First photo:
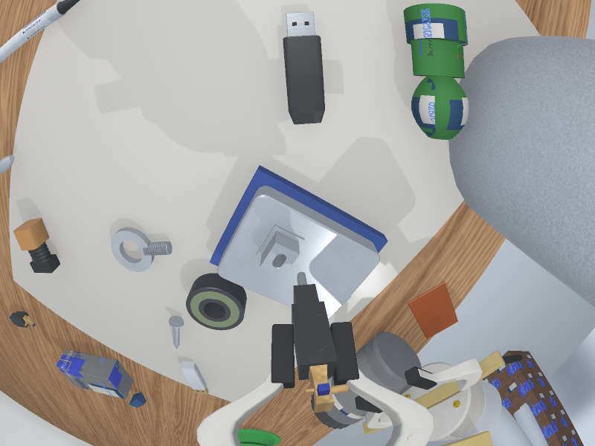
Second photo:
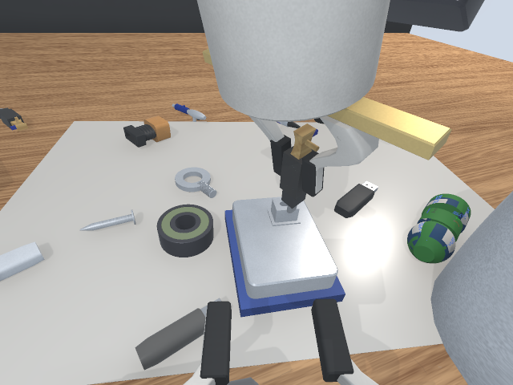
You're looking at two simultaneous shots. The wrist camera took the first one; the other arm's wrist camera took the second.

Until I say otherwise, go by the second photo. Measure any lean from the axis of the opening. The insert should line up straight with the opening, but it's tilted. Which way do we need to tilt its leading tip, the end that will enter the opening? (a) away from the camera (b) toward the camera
b

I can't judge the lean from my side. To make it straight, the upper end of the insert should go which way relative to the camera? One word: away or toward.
away

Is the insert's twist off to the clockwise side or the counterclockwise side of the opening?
counterclockwise

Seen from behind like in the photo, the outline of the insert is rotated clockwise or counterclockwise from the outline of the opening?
counterclockwise

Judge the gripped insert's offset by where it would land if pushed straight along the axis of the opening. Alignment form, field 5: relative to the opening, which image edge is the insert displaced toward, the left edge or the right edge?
Right edge

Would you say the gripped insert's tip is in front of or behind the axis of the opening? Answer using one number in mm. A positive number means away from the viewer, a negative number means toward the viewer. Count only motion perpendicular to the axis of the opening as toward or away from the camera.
-10.2

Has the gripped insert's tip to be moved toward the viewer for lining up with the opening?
no
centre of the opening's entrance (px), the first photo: (279, 261)
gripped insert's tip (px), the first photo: (301, 277)
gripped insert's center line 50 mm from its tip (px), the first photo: (319, 384)
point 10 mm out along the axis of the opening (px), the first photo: (278, 274)
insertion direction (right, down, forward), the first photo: [-0.03, -0.45, 0.89]
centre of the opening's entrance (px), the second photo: (285, 203)
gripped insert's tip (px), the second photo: (291, 209)
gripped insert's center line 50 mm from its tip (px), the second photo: (302, 144)
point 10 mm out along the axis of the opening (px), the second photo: (287, 191)
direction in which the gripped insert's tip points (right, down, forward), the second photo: [-0.02, 0.67, 0.74]
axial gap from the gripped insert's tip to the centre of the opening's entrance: 4.4 mm
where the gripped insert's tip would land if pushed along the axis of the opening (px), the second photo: (290, 215)
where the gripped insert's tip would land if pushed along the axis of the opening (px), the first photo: (300, 271)

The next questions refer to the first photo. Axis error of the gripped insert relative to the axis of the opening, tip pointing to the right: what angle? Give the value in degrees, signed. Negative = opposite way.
-4.9

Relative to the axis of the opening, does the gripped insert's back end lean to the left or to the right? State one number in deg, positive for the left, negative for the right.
-4.9
